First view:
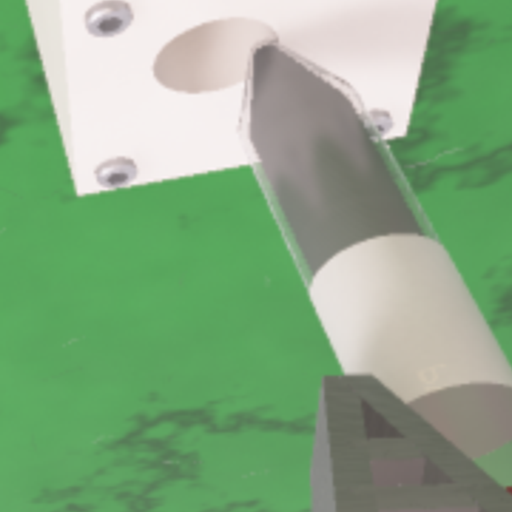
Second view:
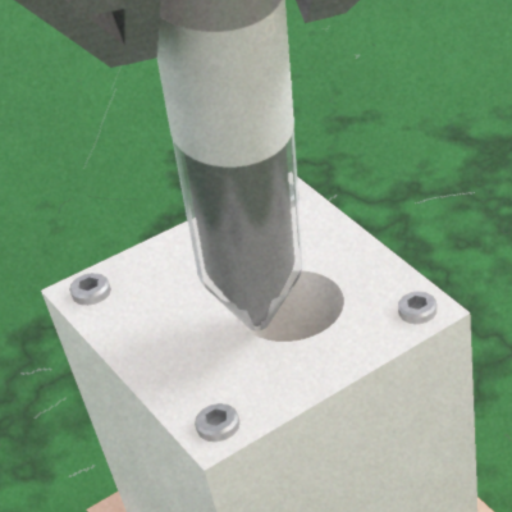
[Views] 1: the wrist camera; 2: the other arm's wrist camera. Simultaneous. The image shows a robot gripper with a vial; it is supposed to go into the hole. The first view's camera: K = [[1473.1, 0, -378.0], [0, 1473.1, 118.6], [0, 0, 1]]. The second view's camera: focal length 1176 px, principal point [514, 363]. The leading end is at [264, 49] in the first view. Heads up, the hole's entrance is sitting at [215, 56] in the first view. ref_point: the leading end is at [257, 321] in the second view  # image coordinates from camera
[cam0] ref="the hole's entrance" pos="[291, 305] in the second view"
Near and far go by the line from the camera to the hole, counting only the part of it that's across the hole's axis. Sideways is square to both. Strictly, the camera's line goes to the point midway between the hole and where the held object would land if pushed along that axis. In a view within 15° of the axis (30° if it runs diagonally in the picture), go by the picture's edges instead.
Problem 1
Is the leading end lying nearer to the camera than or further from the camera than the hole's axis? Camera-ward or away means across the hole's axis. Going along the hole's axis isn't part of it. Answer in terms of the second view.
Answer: nearer
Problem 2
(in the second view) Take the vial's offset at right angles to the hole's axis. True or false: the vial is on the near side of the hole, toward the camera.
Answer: True
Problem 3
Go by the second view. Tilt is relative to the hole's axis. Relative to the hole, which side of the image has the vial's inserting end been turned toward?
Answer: Left
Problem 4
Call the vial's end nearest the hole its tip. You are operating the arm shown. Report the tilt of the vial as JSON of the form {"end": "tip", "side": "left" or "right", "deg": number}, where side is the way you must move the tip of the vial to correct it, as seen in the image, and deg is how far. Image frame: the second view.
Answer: {"end": "tip", "side": "right", "deg": 3}
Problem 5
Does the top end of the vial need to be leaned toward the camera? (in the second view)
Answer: No
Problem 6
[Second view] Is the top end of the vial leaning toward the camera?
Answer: Yes
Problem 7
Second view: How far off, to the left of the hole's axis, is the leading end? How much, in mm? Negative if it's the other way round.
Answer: 5
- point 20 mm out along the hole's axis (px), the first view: [260, 184]
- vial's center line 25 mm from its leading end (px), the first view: [333, 188]
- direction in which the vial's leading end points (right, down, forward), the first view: [-0.01, -0.68, 0.73]
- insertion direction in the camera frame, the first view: [-0.04, -0.80, 0.59]
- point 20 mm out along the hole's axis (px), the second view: [271, 197]
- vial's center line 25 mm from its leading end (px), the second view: [242, 203]
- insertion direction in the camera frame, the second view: [0.00, 0.70, 0.71]
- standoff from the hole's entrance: 0 mm
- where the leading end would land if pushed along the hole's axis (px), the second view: [257, 323]
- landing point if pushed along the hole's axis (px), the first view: [263, 46]
